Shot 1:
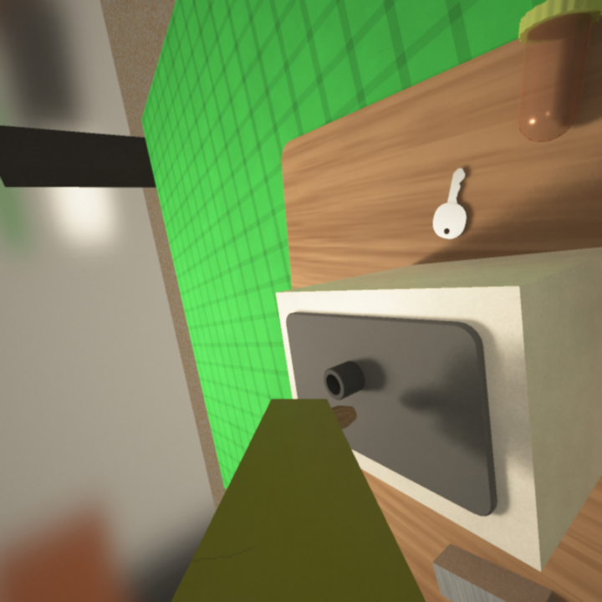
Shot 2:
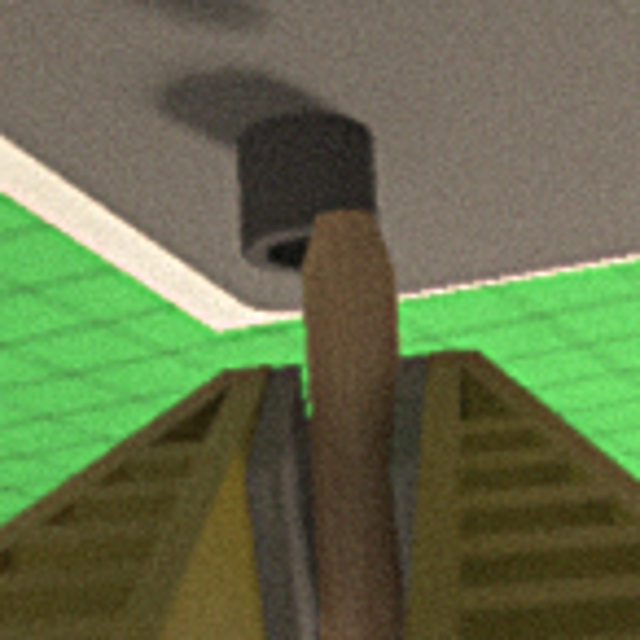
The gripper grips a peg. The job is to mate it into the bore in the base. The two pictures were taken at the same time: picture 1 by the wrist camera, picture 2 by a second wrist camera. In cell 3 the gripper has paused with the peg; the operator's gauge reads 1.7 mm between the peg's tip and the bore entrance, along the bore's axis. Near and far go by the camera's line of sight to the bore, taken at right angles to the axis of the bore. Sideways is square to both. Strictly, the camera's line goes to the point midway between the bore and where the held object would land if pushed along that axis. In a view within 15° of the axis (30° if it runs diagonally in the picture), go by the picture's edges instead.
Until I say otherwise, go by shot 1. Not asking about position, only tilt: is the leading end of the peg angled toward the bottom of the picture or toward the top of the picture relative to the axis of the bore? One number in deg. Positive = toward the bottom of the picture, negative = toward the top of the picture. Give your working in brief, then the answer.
Leading end at (352, 413)
10 mm back along its center line: (328, 421)
If it were straight, that would be at (330, 424)
The difference has a component of 3.9 px toward the top of the picture
At about 3.23 px/mm, that's 3.9 / 3.23 = 1.2 mm
Its rear end leans asin(1.2 / 10) = 7° that way, so its leading end points toward the bottom of the picture
Answer: +7
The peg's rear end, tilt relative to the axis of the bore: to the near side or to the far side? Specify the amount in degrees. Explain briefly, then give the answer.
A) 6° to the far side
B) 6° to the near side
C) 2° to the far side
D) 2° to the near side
Leading end at (352, 413)
10 mm back along its center line: (328, 421)
If it were straight, that would be at (330, 424)
The difference has a component of 1.8 px to the far side
At about 1.61 px/mm, that's 1.8 / 1.61 = 1.1 mm
Its rear end leans asin(1.1 / 10) = 6° that way, so its leading end points to the near side
Answer: A
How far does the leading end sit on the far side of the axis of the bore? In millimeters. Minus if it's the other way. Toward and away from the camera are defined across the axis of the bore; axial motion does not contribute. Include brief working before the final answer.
Shot 1: leading end at (352, 413), bore at (333, 384)
Shot 2: leading end at (345, 216), bore at (310, 253)
Let g be the gap along the axis, d the offset away from shot 1's camera, and s the offset downward in shot 1
s ≈ 11.6 mm
In shot 1 it looks -2.4 mm out along the axis: 0.82 g + 0.57 d - 0.03 s = -2.4
In shot 2 it looks 2.9 mm across the axis (right is positive): 0.77 d + 0.64 s = 2.9
Solving: g = 1.6 mm, d = -5.9 mm
Answer: -5.9
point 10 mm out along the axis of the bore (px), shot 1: (312, 393)
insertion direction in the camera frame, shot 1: [0.80, -0.19, 0.56]
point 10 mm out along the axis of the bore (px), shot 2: (316, 363)
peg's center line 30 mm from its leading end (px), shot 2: (367, 592)
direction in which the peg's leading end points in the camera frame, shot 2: [-0.06, -0.99, 0.12]
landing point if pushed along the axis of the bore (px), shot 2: (344, 196)
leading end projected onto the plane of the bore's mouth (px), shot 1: (356, 411)
